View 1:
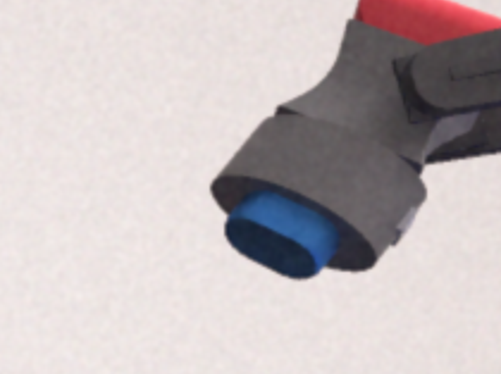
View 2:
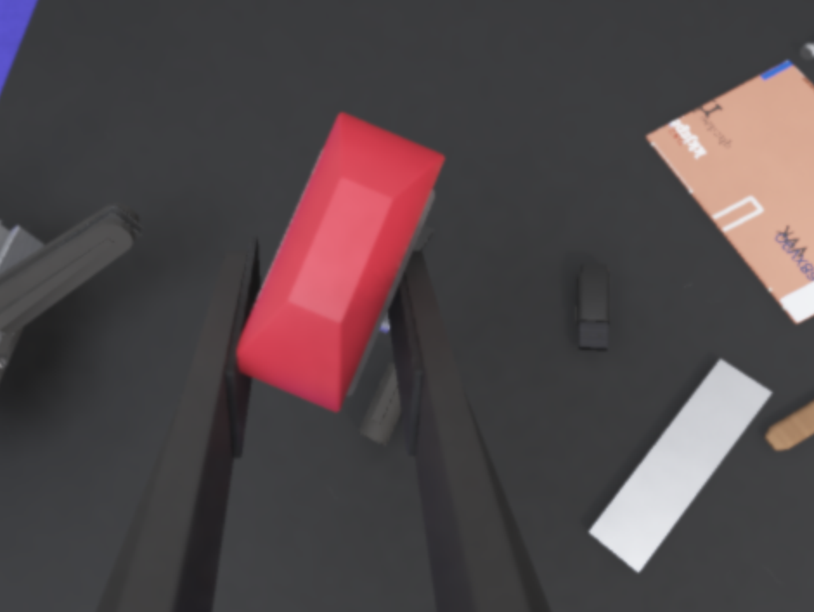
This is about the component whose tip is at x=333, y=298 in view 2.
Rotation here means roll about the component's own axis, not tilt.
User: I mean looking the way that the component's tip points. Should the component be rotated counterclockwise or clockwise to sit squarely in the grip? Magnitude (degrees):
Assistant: Counterclockwise, 23°
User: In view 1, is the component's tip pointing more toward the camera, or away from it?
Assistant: Toward
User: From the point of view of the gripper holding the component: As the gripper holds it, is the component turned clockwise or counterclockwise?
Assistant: Clockwise
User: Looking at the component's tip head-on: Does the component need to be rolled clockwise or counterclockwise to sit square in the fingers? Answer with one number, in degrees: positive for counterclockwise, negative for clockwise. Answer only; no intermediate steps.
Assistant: -23
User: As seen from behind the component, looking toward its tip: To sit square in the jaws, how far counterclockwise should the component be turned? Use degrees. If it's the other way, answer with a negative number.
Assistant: 23
